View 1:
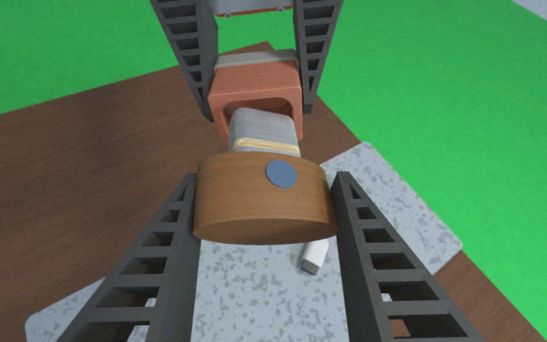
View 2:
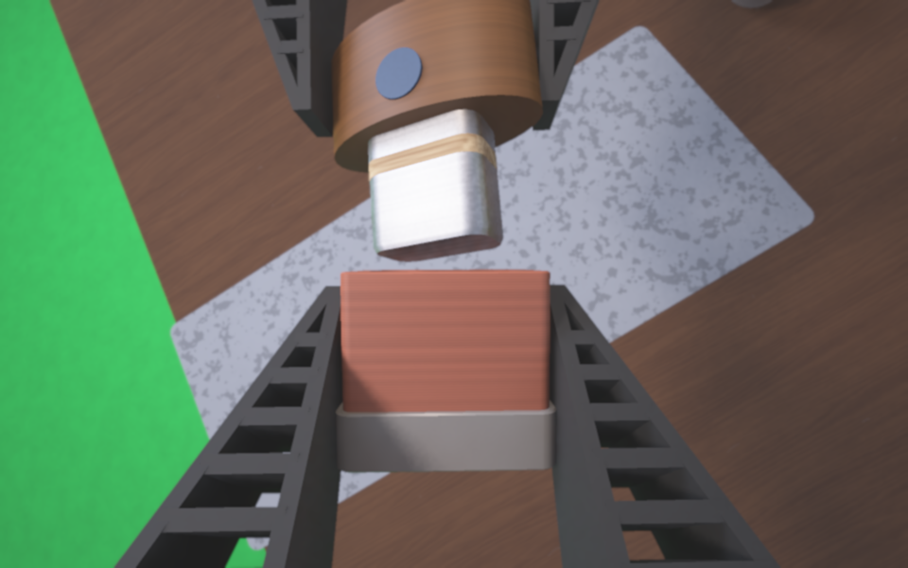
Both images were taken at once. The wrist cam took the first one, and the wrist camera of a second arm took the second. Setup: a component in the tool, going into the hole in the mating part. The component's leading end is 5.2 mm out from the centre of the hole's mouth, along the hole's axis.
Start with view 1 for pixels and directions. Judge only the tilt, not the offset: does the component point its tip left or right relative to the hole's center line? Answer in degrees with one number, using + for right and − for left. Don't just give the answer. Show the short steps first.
Tip at [261, 124]
50 mm back along its center line: [270, 217]
If it were straight, that would be at [259, 206]
The difference has a component of 12.5 px right
At about 2.64 px/mm, that's 12.5 / 2.64 = 4.7 mm
Its back end leans asin(4.7 / 50) = 5° that way, so its tip points left
=> -5
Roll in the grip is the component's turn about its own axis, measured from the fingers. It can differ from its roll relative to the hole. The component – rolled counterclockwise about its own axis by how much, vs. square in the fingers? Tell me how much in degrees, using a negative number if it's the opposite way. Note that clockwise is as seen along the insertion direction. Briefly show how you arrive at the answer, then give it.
Across its tip, its midline runs from [232, 119] to [287, 128]
Square in the fingers, that would run from [231, 126] to [290, 122]
So it's rolled about 20° clockwise
=> -20
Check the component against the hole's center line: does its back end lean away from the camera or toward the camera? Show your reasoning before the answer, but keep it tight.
Tip at [261, 124]
50 mm back along its center line: [270, 217]
If it were straight, that would be at [259, 206]
The difference has a component of 13.2 px away from the camera
At about 1.48 px/mm, that's 13.2 / 1.48 = 8.9 mm
Its back end leans asin(8.9 / 50) = 10° that way, so its tip points toward the camera
=> away
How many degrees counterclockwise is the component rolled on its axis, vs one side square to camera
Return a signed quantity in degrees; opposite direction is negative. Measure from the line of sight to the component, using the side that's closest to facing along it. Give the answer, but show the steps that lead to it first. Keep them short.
Across its tip, its midline runs from [232, 119] to [287, 128]
Square to the camera, that would run from [231, 127] to [290, 121]
So it's rolled about 22° clockwise
=> -22
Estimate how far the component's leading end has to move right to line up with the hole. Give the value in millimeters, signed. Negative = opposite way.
-1.5
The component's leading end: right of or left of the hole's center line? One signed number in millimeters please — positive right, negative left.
1.5
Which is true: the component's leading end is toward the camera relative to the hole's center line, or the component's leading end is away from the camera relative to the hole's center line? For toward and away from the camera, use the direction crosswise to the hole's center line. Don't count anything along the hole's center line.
toward
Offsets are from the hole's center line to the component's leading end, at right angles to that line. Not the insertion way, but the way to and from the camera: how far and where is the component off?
1.5 mm too close to the camera
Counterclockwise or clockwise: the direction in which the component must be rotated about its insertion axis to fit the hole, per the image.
counterclockwise
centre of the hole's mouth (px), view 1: [258, 120]
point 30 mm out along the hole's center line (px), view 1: [256, 160]
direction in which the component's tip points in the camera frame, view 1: [-0.10, -0.84, 0.53]
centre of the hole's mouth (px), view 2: [445, 270]
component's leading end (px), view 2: [438, 249]
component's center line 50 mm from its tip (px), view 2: [425, 66]
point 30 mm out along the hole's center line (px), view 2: [445, 149]
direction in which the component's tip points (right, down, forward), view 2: [0.07, 0.99, -0.14]
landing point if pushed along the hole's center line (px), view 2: [438, 270]
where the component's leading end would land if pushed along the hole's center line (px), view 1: [261, 118]
